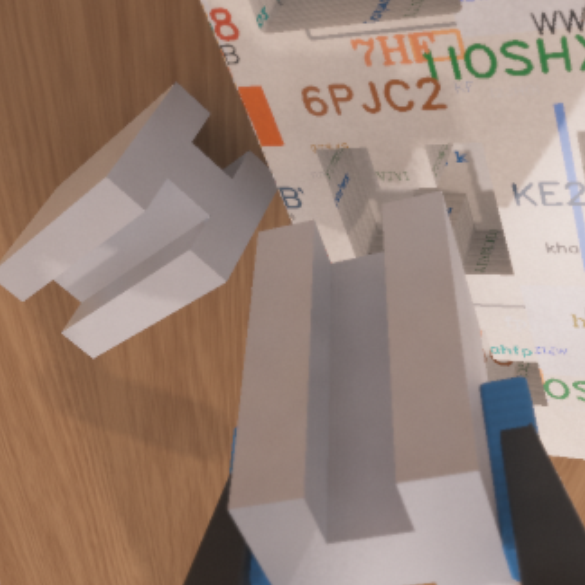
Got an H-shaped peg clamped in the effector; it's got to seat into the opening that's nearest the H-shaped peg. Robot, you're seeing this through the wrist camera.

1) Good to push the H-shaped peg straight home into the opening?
No. Tilt the H-shaped peg's rear end 16° to the left and 11° further from the camera, pivoting on its tip. Shift the H-shaped peg 2.6 mm to the right and 1.6 mm further from the camera. Then push it straight in.

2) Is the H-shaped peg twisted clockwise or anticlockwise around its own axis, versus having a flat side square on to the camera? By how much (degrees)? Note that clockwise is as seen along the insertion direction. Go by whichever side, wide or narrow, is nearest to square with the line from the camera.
Anticlockwise, 13°

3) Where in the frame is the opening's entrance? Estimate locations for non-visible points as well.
(415, 212)

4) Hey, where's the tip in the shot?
(372, 280)

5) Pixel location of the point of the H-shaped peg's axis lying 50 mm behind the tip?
(380, 529)

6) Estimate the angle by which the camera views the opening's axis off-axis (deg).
45°

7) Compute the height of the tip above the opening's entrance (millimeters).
20.7 mm

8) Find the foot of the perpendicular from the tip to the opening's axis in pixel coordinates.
(384, 291)
